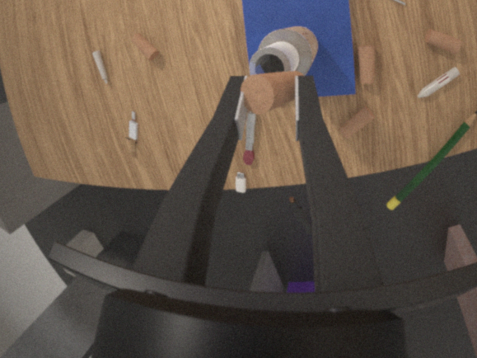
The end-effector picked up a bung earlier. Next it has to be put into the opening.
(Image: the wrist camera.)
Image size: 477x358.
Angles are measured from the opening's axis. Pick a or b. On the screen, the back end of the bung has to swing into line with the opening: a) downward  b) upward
a
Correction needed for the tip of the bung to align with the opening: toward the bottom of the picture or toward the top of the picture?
up
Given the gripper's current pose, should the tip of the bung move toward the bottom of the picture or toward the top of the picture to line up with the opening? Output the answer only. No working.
up
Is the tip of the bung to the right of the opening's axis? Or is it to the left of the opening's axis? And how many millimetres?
right, 13 mm
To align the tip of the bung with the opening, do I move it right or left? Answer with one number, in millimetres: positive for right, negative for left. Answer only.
-13
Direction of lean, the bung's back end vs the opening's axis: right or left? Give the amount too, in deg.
left, 18°
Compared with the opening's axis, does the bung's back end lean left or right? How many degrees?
left, 18°
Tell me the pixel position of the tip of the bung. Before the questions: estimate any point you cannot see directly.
[295, 84]
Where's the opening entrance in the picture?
[269, 68]
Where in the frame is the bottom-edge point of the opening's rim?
[269, 83]
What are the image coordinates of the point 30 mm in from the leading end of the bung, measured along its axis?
[261, 93]
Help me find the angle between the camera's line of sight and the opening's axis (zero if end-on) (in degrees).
16°
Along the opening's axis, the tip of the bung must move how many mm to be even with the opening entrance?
2 mm
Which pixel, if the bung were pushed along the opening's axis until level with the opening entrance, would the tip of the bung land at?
[295, 83]
